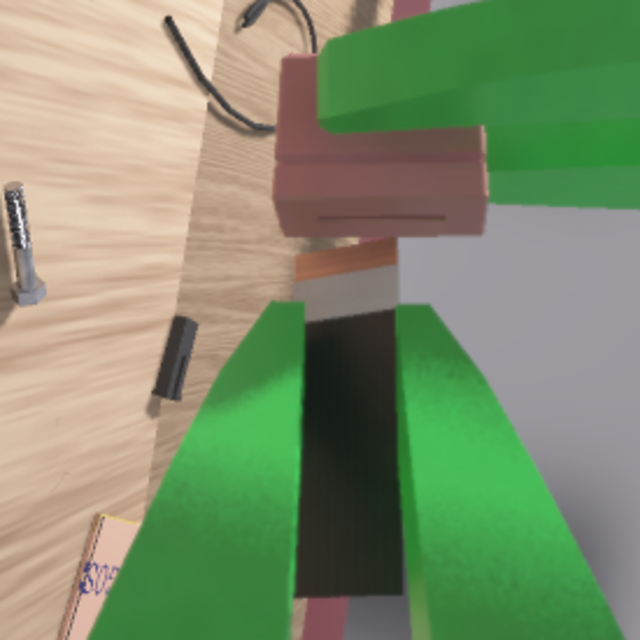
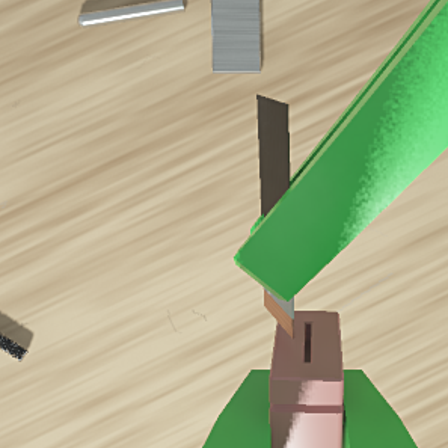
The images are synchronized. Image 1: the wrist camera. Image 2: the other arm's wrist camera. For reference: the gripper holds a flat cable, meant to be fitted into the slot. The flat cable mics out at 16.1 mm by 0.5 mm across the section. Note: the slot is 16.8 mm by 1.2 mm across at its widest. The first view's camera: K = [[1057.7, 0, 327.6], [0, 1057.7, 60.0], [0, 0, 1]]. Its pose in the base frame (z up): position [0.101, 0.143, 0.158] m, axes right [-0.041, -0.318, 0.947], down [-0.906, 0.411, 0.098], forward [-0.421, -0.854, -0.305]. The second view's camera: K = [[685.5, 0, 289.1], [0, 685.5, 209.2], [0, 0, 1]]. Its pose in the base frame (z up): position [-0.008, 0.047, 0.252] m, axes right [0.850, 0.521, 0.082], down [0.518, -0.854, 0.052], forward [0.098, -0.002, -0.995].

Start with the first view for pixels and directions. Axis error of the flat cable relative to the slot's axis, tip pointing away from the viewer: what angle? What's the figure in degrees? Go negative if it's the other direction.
-1
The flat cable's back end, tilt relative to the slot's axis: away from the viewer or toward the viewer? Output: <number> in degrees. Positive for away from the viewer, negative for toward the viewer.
1
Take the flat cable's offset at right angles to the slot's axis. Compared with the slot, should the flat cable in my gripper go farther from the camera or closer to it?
It should go closer to the camera.
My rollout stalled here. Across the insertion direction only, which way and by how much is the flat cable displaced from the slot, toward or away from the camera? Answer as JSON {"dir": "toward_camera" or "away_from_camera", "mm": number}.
{"dir": "away_from_camera", "mm": 6.1}
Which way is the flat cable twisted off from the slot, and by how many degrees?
Counterclockwise, 24°
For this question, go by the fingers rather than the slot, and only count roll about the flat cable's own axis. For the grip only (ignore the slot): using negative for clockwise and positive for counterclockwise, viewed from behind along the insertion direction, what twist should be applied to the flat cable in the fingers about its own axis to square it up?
-29°
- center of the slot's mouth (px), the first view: (380, 218)
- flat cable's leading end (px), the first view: (345, 246)
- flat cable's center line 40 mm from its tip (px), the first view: (342, 561)
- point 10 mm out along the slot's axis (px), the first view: (380, 289)
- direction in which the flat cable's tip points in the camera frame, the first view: [0.02, -0.85, 0.53]
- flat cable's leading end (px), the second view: (278, 321)
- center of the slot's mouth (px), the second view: (307, 340)
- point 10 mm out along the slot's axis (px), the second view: (308, 292)
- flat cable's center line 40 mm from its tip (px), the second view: (272, 120)
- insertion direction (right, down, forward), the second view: [0.00, 0.96, 0.27]
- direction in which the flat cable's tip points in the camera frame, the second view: [0.02, 0.96, 0.28]
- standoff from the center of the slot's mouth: 1.5 mm
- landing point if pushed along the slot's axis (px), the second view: (278, 328)
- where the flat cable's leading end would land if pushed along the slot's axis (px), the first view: (345, 236)
